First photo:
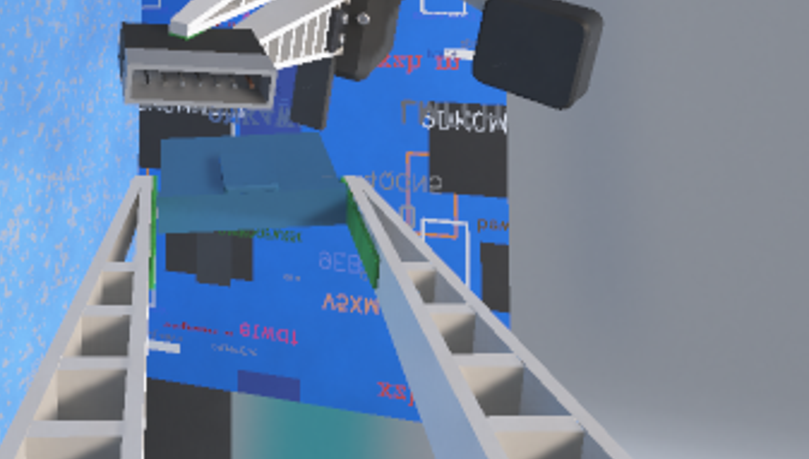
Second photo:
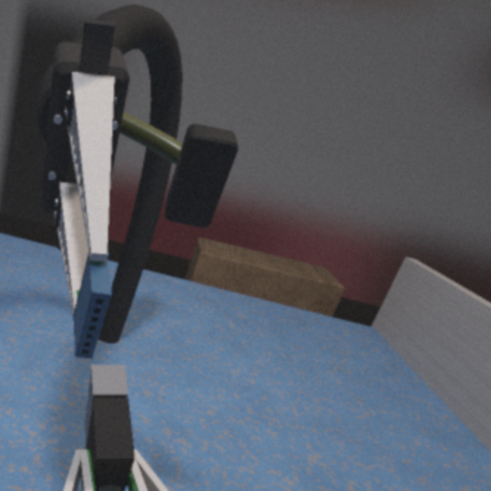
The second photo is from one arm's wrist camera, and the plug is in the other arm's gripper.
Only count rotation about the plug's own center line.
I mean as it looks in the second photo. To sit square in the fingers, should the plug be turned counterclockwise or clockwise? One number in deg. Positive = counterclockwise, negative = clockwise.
3
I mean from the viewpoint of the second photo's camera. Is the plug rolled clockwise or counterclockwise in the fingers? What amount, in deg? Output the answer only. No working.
3° clockwise
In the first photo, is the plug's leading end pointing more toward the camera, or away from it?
Away
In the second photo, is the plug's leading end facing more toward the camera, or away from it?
Toward
